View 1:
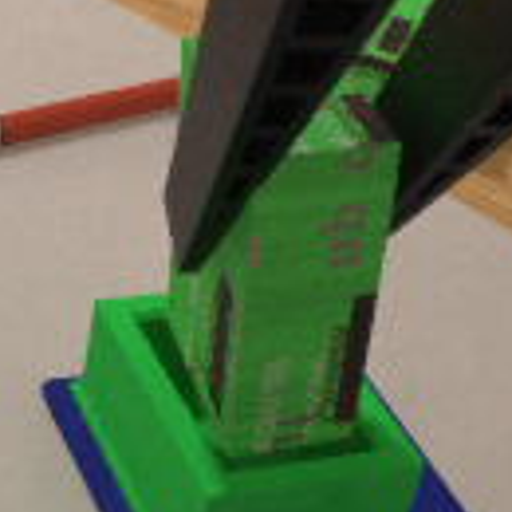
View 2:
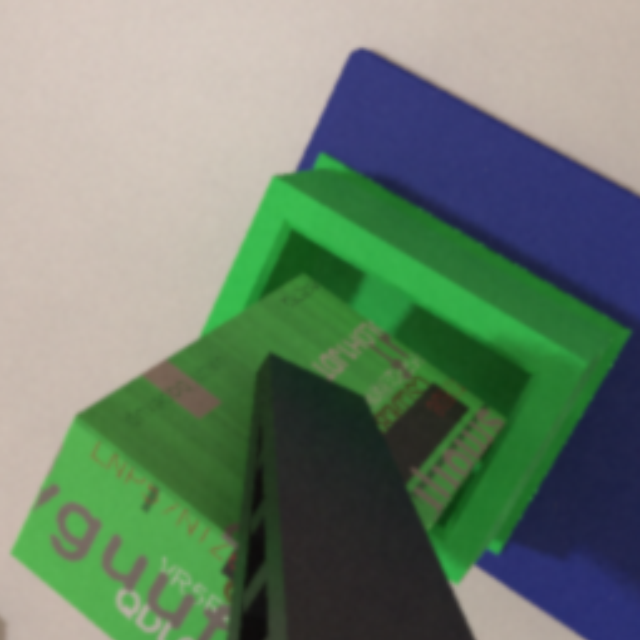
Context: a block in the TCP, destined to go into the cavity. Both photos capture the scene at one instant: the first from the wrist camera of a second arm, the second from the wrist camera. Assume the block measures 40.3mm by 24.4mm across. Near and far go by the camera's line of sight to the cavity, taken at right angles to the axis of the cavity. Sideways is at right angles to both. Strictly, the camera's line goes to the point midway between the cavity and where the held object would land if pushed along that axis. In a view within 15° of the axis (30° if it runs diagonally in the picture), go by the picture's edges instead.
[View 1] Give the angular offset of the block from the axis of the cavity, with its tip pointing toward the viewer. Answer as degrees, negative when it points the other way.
-6

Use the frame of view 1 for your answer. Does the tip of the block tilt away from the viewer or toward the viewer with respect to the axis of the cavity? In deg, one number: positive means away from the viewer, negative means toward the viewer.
6

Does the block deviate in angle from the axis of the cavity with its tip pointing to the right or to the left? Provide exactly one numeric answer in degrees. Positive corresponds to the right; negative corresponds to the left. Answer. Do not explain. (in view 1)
5

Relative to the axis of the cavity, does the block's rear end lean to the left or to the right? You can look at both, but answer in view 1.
Left

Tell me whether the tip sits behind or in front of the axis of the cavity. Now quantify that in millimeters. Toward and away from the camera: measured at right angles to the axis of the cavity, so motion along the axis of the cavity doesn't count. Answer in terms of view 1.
3.3 mm in front

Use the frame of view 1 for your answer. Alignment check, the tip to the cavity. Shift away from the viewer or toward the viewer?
Away

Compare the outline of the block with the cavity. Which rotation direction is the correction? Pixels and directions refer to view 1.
Counterclockwise

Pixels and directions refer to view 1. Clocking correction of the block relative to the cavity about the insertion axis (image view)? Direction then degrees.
CCW 5 deg

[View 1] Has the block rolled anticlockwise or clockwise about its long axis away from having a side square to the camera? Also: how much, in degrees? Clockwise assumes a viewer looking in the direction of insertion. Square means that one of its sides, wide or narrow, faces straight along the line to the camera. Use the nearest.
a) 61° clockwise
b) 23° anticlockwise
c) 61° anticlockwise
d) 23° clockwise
b
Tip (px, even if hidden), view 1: x=255, y=377
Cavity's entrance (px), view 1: x=253, y=378
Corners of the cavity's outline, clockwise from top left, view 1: x=136, y=315, x=275, y=301, x=378, y=445, x=228, y=467
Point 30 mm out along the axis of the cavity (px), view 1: x=284, y=246
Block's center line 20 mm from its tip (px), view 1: x=265, y=294
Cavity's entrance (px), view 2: x=364, y=379
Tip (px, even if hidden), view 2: x=369, y=399
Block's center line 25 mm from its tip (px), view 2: x=304, y=460
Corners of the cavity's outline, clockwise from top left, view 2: x=288, y=228, x=530, y=376, x=441, y=531, x=217, y=381
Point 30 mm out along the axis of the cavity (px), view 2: x=287, y=424
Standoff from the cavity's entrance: 2.6 mm
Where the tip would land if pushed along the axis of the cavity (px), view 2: x=374, y=395
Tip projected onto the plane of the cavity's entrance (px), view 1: x=253, y=388

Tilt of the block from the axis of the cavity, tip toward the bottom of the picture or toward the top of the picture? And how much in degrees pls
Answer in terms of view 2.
7° up

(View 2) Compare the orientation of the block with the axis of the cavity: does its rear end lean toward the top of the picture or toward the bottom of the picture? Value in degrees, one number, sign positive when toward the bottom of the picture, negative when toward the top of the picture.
7
